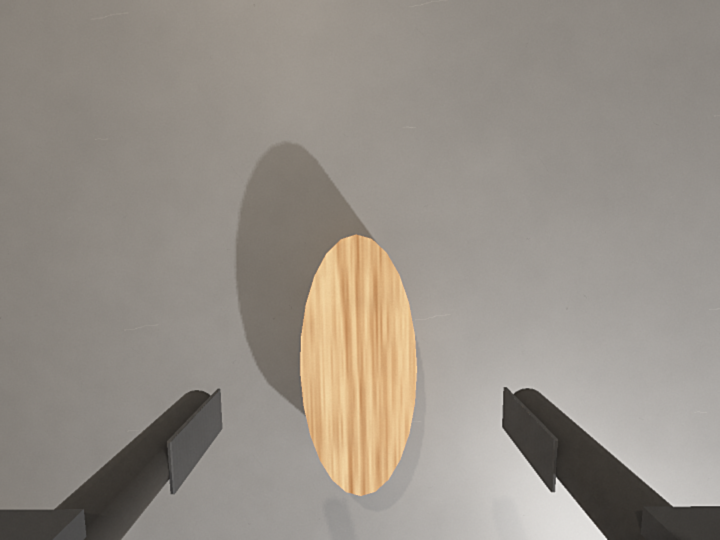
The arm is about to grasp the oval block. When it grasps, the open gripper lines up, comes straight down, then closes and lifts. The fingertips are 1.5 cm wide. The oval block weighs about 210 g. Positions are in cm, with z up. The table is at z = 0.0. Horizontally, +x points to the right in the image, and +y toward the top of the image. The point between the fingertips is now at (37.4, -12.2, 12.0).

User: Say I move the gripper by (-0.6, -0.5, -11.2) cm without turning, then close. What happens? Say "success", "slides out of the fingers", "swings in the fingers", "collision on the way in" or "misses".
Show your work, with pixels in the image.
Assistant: Open fingertips: (282, 331) and (423, 330)
Their height above the table: 0.8 cm
Way in: clear.
The fingers overlap it by 3.0 cm from their tips.
Width at the pads: 6.9 cm
Once gripped, the pads press on it head-on.
Weight: about 210 g
Center of mass: (358, 359), 1.6 cm horizontally from the middle of where it's gripped
The pads can hold that.
Answer: success
